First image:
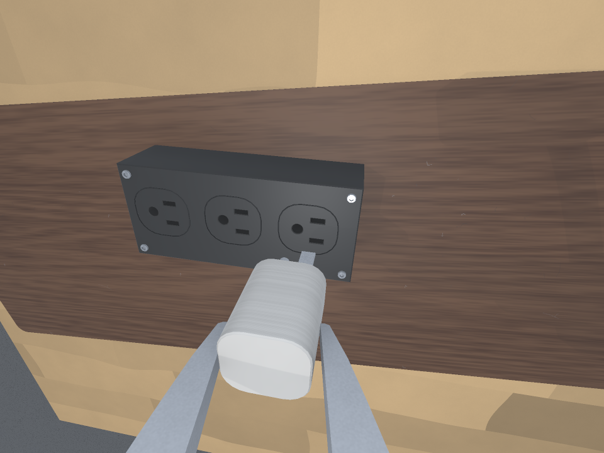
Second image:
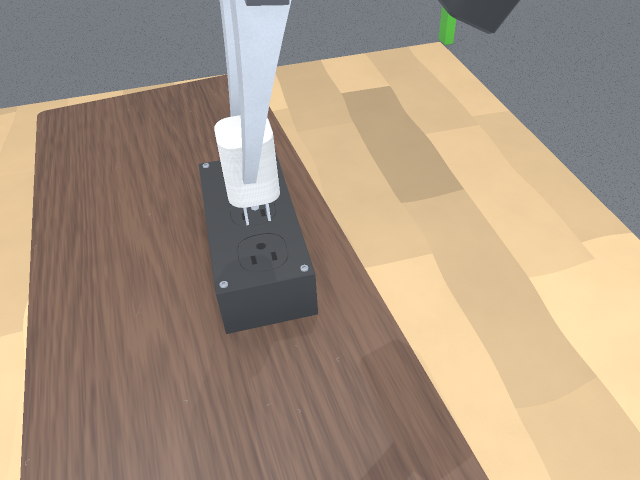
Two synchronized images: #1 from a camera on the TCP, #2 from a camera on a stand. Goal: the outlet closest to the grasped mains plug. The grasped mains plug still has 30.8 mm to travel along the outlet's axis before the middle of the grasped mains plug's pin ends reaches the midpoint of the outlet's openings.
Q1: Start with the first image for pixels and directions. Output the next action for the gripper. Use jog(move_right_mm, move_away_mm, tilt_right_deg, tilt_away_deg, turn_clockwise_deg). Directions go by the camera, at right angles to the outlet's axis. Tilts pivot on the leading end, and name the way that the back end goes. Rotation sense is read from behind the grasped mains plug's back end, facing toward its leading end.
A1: jog(0.2, 0.1, 0, 0, 0)
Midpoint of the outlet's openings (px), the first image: (307, 230)
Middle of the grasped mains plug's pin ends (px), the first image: (297, 262)
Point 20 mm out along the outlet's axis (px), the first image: (301, 250)
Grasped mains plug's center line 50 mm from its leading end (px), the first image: (269, 349)
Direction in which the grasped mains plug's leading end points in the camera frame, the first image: [0.17, -0.48, 0.86]
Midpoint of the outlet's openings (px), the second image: (262, 251)
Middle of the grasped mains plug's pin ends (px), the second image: (256, 214)
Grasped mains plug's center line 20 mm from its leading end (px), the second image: (252, 187)
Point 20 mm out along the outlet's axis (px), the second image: (258, 228)
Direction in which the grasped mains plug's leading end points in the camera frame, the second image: [0.04, 0.73, 0.69]
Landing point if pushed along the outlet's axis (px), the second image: (262, 251)
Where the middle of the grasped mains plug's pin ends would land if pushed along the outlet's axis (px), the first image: (307, 230)
